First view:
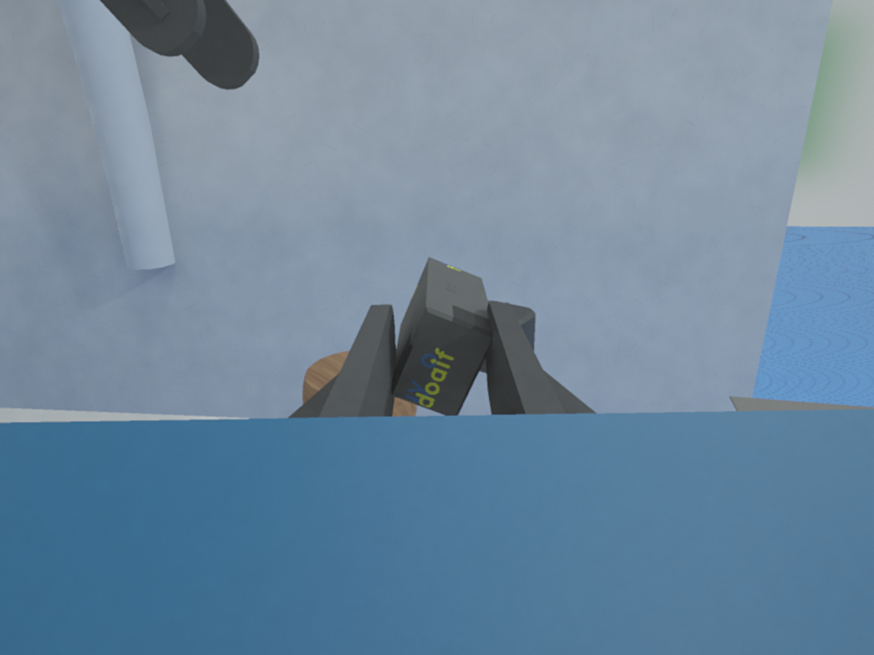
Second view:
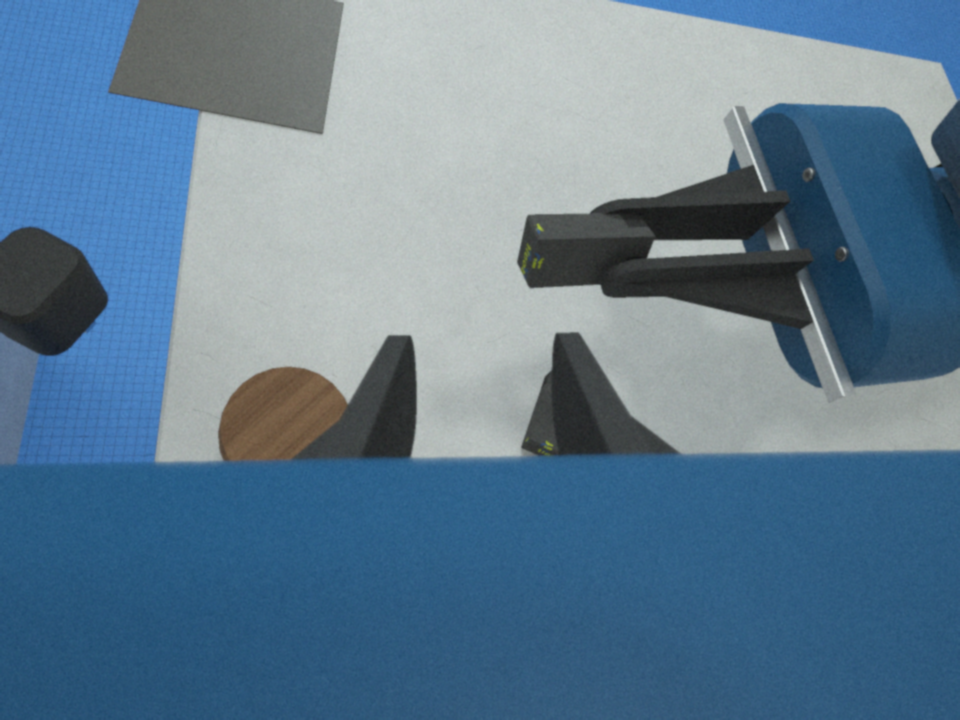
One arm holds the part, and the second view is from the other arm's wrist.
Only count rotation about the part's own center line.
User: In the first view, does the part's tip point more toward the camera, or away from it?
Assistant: Away
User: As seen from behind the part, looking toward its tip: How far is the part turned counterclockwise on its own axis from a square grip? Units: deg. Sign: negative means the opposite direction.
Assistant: -23.4
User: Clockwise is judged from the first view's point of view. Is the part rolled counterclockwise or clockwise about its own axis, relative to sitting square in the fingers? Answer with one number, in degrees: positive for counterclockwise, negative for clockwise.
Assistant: -23.4
